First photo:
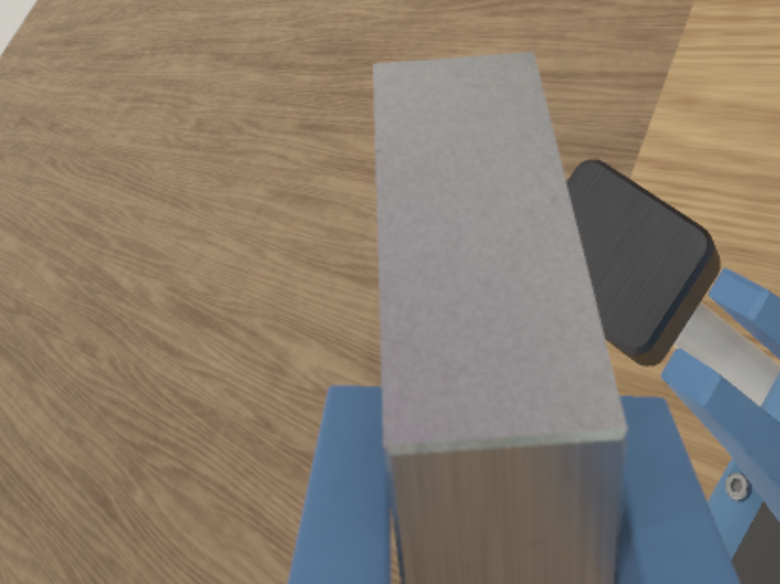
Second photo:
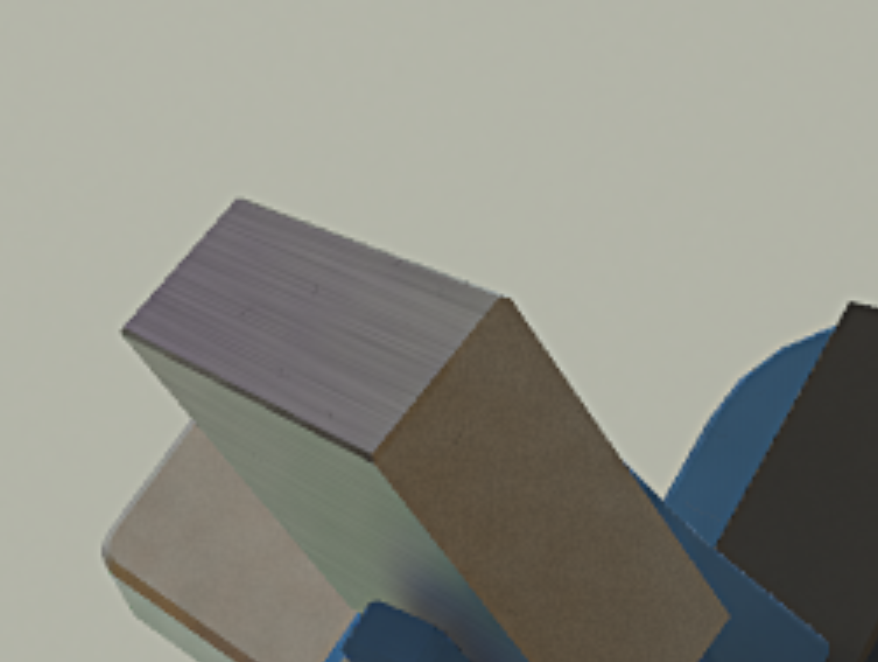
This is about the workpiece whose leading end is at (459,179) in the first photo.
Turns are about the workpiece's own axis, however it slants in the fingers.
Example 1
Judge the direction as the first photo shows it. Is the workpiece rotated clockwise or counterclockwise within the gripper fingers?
Counterclockwise
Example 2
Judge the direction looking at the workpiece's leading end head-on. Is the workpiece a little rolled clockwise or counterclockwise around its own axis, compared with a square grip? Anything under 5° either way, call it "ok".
Clockwise
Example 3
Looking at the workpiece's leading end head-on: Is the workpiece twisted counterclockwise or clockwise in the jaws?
Clockwise
